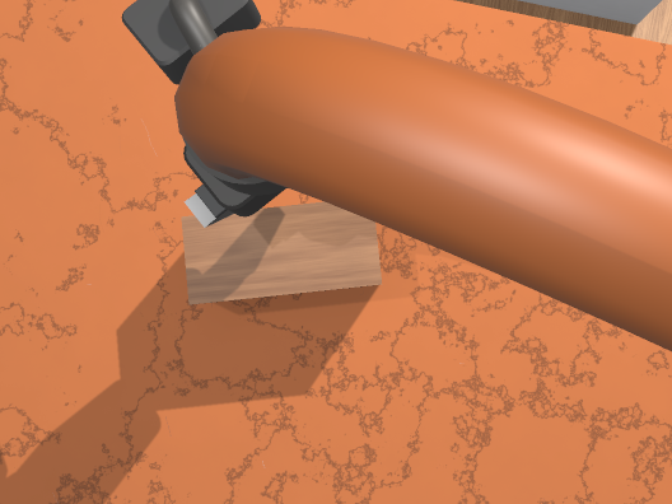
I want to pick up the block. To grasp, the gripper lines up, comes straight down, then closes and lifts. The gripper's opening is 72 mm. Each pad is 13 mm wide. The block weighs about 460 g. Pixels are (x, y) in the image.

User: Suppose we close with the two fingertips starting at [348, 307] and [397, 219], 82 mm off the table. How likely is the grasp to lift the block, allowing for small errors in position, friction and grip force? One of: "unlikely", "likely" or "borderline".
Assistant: unlikely
